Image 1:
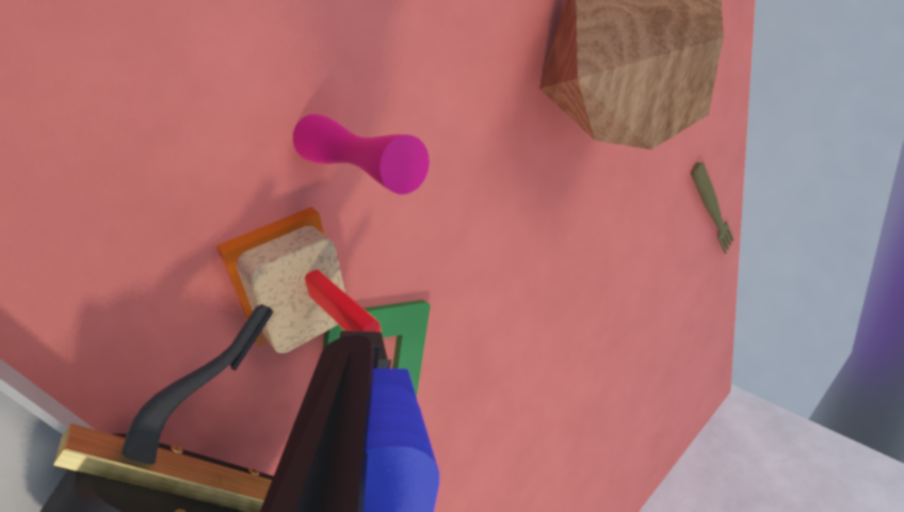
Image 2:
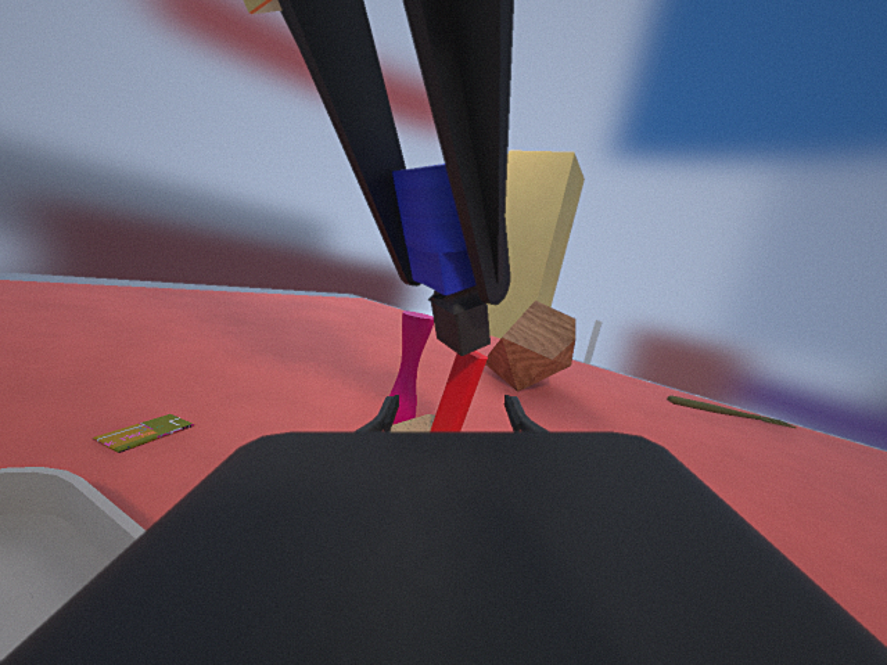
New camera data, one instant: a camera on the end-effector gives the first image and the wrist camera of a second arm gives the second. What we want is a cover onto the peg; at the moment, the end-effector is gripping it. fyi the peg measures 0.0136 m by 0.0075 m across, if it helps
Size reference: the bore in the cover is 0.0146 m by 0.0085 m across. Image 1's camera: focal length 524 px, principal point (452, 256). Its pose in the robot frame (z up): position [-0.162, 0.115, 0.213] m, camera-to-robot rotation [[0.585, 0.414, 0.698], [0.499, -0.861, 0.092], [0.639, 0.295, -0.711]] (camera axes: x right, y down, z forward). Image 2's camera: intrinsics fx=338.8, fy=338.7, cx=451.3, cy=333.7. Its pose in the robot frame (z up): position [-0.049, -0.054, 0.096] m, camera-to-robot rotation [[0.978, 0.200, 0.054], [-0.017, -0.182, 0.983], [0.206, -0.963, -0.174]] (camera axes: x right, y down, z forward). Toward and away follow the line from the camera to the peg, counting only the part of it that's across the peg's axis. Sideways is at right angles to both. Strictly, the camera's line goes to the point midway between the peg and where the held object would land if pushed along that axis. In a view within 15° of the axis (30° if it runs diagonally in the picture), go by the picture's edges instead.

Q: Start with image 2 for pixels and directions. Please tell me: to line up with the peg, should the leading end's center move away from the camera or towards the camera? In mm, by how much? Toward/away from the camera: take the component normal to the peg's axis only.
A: 8 mm away
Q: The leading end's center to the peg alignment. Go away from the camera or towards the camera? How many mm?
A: 8 mm away
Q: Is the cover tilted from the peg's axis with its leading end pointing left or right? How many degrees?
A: 23° right
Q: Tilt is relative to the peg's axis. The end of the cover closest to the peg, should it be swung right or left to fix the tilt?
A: It should be swung left.
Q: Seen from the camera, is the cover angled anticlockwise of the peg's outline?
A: No
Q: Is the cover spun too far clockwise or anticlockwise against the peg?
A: clockwise
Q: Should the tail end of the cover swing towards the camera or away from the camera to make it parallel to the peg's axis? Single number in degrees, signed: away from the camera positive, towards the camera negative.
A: 17
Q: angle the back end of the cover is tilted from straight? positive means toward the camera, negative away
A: +17°
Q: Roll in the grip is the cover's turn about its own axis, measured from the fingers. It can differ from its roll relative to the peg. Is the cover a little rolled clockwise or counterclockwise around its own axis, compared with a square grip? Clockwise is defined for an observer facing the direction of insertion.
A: Clockwise
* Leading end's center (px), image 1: (358, 356)
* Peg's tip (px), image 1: (373, 336)
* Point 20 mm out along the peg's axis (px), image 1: (405, 365)
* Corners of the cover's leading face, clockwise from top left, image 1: (339, 330), (382, 331), (375, 380), (334, 380)
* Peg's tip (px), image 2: (473, 352)
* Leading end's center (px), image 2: (462, 341)
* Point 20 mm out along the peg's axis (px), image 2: (488, 309)
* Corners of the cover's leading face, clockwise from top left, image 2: (435, 338), (464, 327), (491, 344), (461, 357)
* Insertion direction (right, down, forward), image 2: [-0.31, 0.92, 0.25]
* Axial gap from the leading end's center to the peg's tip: 5 mm
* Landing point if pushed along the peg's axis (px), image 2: (458, 352)
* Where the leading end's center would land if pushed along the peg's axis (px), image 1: (350, 348)
